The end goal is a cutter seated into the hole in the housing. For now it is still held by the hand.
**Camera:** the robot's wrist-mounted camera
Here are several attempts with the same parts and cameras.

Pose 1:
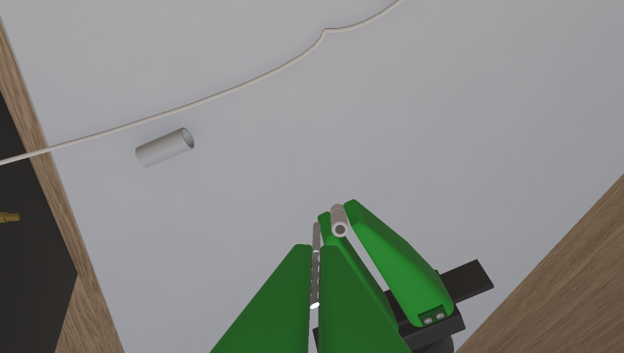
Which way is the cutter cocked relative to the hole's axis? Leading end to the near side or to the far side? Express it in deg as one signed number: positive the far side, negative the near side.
0
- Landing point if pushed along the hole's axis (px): [316, 224]

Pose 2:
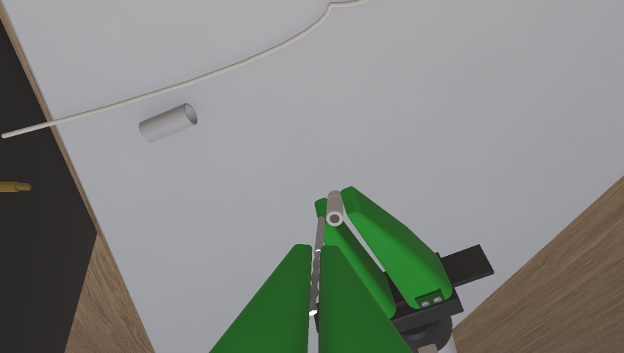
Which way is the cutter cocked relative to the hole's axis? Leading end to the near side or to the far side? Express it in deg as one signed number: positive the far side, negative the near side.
0
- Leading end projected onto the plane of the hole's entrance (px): [321, 217]

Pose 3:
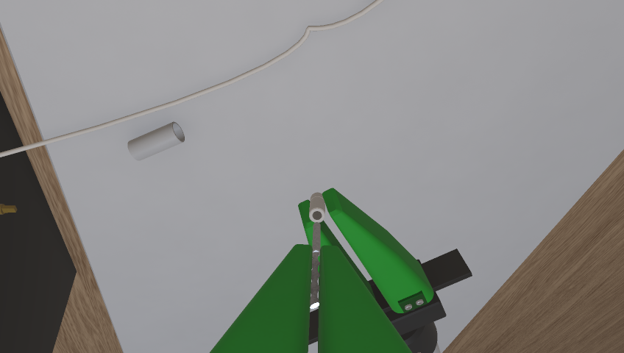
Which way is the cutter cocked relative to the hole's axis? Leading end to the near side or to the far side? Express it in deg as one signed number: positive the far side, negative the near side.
0
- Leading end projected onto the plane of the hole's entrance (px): [317, 215]

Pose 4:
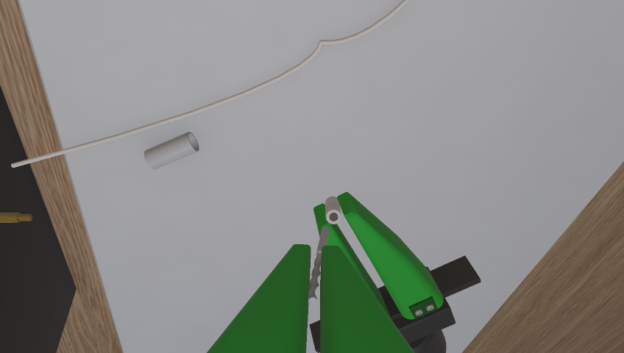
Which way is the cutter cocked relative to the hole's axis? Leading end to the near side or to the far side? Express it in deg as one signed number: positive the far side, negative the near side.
1
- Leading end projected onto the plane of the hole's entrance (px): [325, 215]

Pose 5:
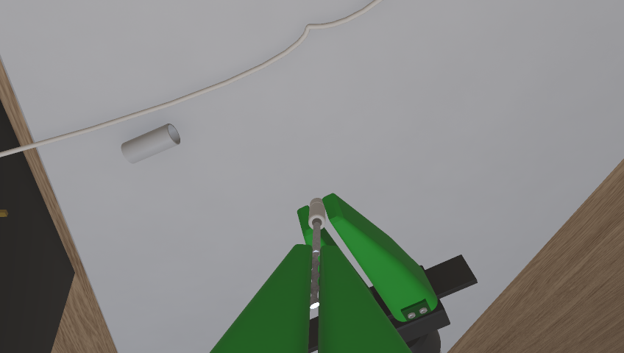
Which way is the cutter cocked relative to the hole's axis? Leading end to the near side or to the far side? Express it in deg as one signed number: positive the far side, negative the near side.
0
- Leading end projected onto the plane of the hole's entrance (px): [316, 222]

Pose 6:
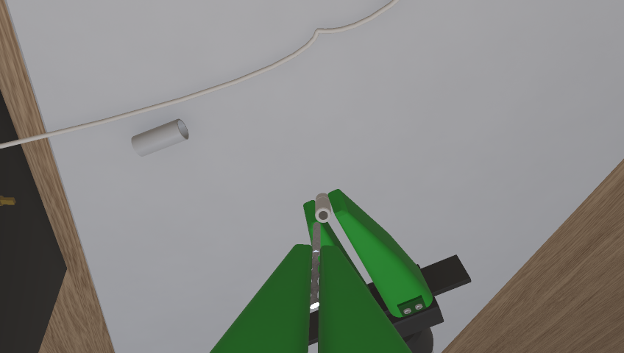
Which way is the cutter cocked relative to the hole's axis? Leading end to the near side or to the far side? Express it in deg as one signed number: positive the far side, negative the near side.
-1
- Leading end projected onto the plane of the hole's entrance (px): [317, 214]

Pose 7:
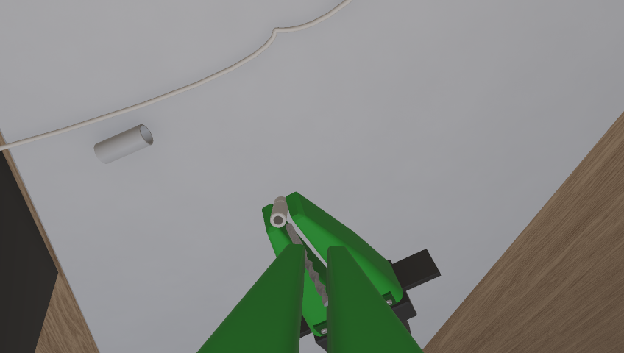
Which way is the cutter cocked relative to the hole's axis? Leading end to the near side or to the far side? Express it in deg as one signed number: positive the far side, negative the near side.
3
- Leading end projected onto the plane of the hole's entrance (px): [290, 215]
